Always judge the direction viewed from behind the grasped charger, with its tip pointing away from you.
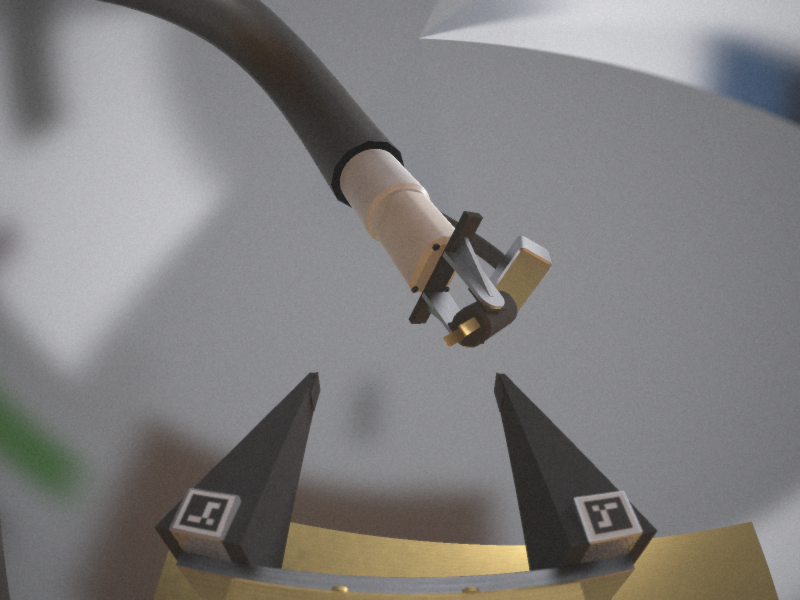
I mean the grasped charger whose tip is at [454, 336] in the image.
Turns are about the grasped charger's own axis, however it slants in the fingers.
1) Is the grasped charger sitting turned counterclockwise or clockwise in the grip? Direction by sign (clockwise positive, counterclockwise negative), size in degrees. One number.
-18
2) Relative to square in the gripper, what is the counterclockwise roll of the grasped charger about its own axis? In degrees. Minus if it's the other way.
18
